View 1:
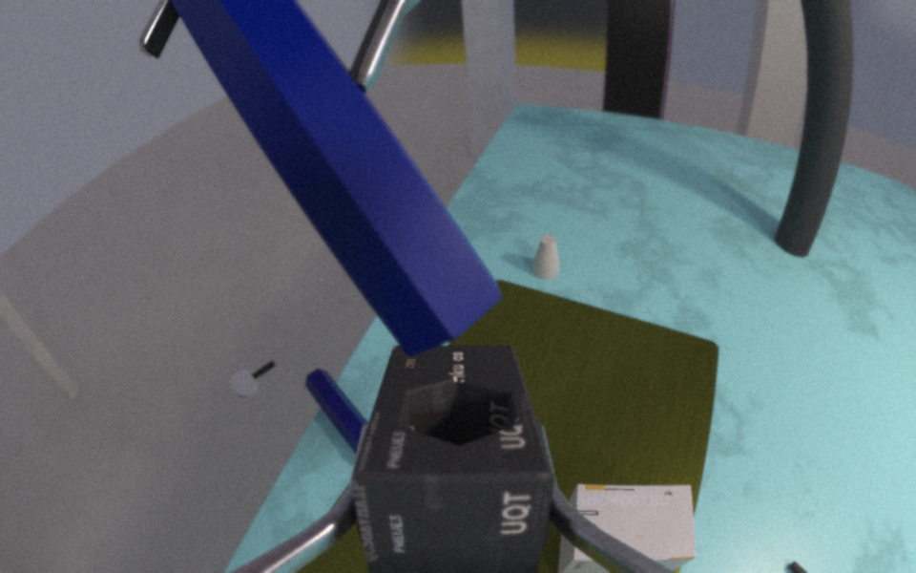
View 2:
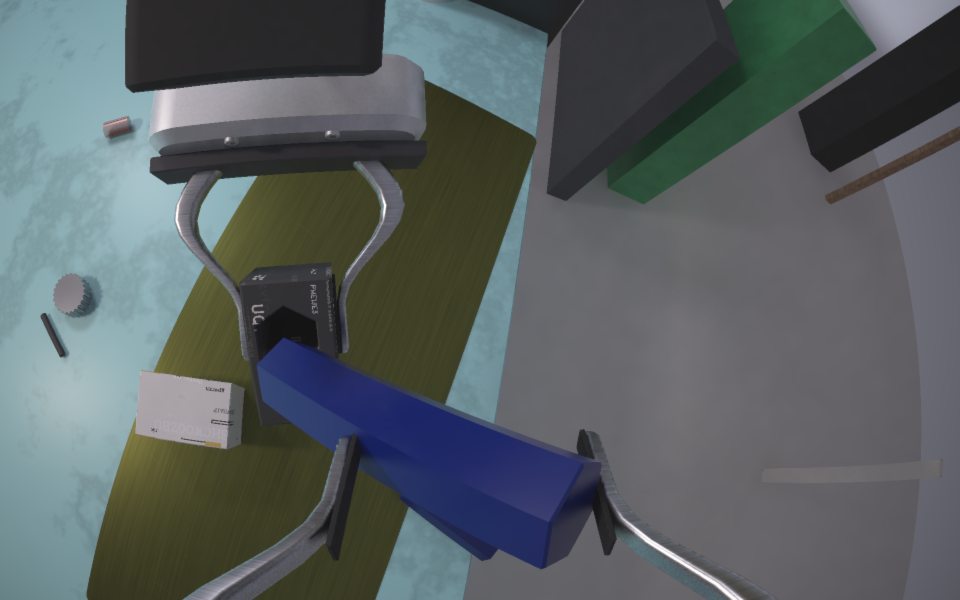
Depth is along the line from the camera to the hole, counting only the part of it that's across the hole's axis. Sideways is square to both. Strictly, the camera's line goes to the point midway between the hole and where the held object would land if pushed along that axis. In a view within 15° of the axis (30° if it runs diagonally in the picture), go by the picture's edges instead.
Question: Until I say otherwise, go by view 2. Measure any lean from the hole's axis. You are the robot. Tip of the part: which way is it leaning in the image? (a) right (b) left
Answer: b
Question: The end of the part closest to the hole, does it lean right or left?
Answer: It leans left.
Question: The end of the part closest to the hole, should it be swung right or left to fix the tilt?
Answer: It should be swung right.
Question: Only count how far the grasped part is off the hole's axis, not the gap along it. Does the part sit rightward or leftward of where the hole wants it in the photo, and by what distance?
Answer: Rightward, 2.3 mm
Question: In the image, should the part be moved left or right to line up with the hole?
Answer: Left
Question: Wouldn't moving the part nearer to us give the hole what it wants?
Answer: Yes
